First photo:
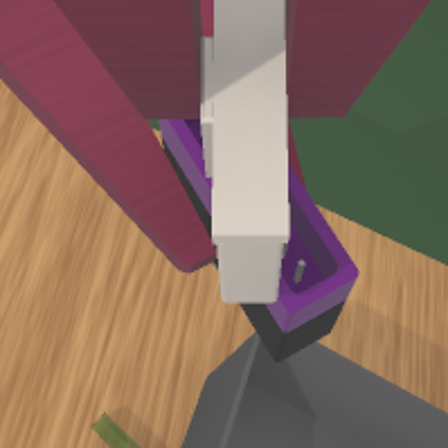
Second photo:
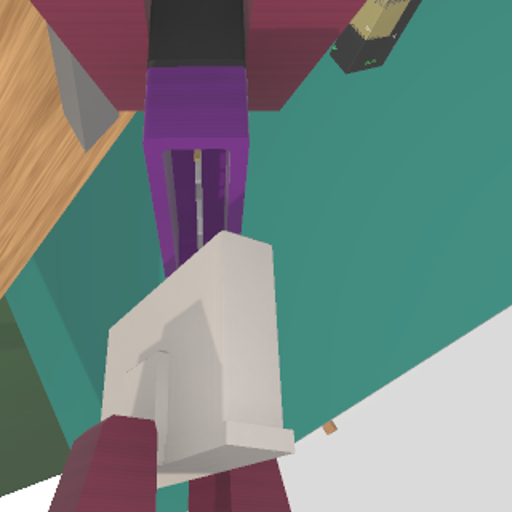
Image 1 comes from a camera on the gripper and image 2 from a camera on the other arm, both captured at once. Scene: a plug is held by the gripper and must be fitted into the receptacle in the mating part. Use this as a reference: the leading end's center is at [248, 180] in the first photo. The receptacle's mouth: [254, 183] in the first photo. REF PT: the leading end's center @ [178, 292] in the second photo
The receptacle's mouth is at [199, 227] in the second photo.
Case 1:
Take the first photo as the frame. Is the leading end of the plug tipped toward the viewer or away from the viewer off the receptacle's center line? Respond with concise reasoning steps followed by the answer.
If it were straight, the plug would be seen about 26° from end-on
It's seen about 27° from end-on
Its rear end leans 27 - 26 = 1° away from the viewer, so its leading end points toward the viewer
=> toward
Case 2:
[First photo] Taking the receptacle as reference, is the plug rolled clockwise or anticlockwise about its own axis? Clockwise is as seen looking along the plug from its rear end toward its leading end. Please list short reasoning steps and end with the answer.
Across its leading end, its midline runs from [221, 180] to [275, 180]
Matched to the receptacle, that would run from [225, 193] to [271, 168]
So it's rolled about 30° clockwise
=> clockwise
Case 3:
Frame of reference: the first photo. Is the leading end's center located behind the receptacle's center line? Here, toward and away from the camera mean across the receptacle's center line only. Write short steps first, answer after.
The first photo: leading end at [248, 180], receptacle at [254, 183]
The second photo: leading end at [178, 292], receptacle at [199, 227]
Let g be the gap along the axis, d the offset away from the first photo's camera, and s the offset to the right in the first photo
s ≈ -0.8 mm
In the first photo it looks 0.3 mm out along the axis: 0.43 g + 0.9 d + 0.01 s = 0.3
In the second photo it looks 8.3 mm out along the axis: 0.87 g - 0.42 d + 0.27 s = 8.3
Solving: g = 8.1 mm, d = -3.5 mm
=> no
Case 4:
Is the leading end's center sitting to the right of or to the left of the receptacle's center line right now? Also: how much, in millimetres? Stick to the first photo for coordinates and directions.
left, 0.8 mm
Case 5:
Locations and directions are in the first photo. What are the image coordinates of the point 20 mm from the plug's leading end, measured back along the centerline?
[249, 88]
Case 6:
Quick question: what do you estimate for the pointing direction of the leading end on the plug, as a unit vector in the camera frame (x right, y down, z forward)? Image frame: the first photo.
[0.03, 0.28, 0.96]
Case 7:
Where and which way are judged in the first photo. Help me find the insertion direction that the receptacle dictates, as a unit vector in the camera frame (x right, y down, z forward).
[0.01, 0.25, 0.97]
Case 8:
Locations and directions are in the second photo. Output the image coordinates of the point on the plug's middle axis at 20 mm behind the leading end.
[174, 455]
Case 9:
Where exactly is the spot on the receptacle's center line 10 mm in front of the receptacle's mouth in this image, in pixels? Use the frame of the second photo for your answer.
[198, 298]
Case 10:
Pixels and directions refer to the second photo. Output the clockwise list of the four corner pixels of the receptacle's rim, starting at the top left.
[161, 149], [230, 148], [224, 280], [177, 280]
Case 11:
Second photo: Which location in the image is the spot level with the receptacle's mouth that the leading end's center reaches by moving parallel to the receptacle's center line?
[179, 237]
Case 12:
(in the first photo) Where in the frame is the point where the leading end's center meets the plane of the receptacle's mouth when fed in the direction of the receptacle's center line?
[246, 207]
